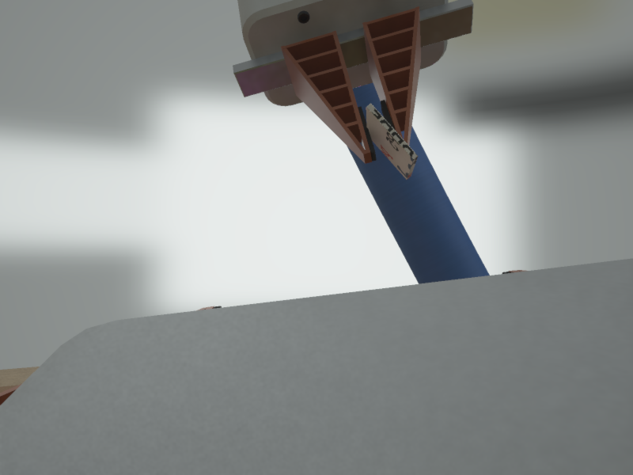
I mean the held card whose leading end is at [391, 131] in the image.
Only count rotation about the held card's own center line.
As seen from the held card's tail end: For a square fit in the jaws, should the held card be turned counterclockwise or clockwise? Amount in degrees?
Counterclockwise, 26 degrees

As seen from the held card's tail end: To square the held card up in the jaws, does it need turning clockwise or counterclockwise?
Counterclockwise

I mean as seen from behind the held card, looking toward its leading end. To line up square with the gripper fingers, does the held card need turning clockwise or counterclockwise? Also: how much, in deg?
Counterclockwise, 26 degrees
